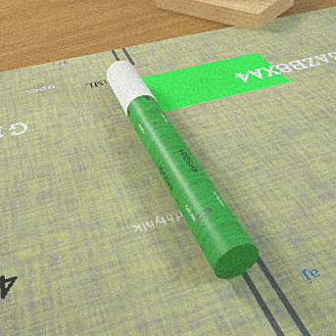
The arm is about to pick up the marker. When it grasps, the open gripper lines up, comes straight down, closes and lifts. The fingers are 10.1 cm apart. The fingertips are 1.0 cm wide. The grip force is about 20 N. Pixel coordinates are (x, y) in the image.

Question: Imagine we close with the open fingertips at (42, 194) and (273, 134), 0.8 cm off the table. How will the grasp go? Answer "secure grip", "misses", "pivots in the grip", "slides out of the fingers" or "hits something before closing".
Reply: secure grip
